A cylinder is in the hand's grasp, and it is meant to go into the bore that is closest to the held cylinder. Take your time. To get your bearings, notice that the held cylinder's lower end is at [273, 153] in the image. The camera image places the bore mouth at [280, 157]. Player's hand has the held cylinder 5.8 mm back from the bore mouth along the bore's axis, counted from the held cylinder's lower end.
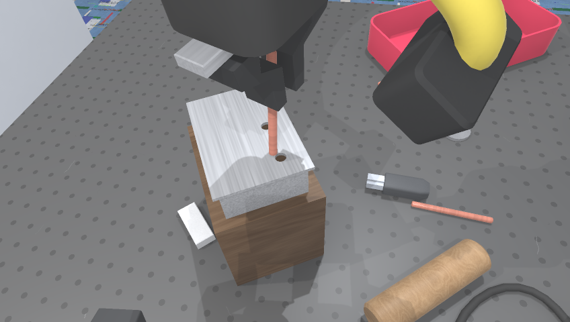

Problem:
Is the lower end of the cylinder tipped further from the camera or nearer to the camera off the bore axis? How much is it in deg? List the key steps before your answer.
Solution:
If it were straight, the cylinder would be seen about 41° from end-on
It's seen about 48° from end-on
Its top leans 48 - 41 = 7° further from the camera, so its lower end points nearer to the camera
=> 7° nearer
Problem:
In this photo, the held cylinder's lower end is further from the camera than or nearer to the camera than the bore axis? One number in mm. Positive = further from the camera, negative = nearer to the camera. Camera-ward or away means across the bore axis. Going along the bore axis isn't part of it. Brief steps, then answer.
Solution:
Lower end at [273, 153], bore at [280, 157]
Gap along the axis ≈ 5.8 mm
Pushed straight in, it lands at [274, 160]
Its miss has a component of 2.0 px nearer to the camera
Scale that way ≈ 1.27 px/mm
Offset = 2.0 / 1.27 = 1.6 mm
=> -1.6
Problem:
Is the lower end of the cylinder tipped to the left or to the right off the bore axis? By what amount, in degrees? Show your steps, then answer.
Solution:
Lower end at [273, 153]
50 mm back along its center line: [271, 79]
If it were straight, that would be at [264, 87]
The difference has a component of 8.7 px to the right
At about 2.04 px/mm, that's 8.7 / 2.04 = 4.3 mm
Its top leans asin(4.3 / 50) = 5° that way, so its lower end points to the left
=> 5° left
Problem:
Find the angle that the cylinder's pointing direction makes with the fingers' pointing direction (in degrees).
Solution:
13
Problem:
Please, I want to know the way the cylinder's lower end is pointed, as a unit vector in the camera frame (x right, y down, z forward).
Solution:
[-0.01, 0.73, 0.69]
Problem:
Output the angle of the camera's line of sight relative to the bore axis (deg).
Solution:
40
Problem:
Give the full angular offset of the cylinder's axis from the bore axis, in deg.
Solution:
8
